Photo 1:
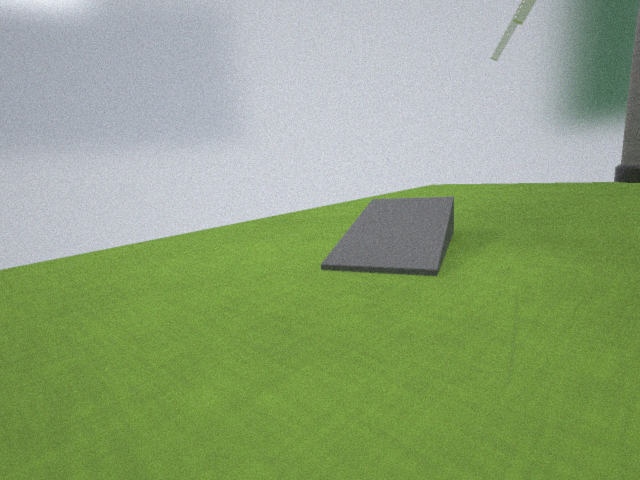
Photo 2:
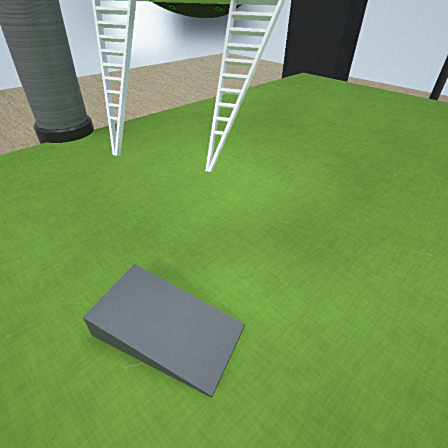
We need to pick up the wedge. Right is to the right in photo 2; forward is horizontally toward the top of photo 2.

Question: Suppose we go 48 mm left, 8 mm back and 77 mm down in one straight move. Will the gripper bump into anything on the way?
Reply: No
